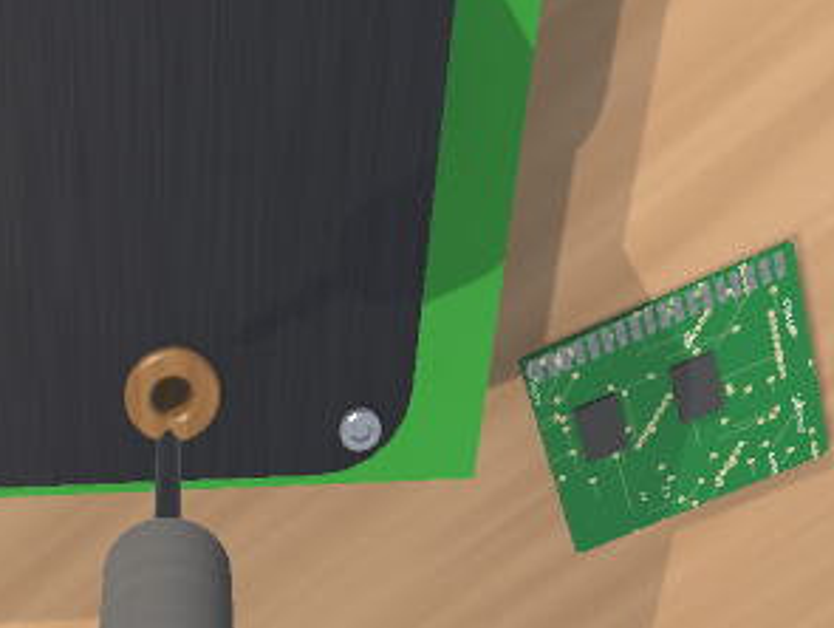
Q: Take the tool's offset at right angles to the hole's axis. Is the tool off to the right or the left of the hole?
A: It's off to the left.
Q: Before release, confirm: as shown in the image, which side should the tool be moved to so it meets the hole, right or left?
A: Right
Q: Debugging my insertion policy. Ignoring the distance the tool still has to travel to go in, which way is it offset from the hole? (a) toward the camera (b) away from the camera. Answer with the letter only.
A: a
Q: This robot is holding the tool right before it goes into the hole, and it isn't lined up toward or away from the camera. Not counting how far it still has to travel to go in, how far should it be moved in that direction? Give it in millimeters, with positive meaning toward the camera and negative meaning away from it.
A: -1.8 mm
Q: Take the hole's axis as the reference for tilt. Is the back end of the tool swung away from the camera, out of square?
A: No
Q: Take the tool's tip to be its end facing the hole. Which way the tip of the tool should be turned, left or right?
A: It should be turned to the left.
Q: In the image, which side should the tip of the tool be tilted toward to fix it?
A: Left
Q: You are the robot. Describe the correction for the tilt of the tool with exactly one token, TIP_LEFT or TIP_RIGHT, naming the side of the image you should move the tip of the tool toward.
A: TIP_LEFT
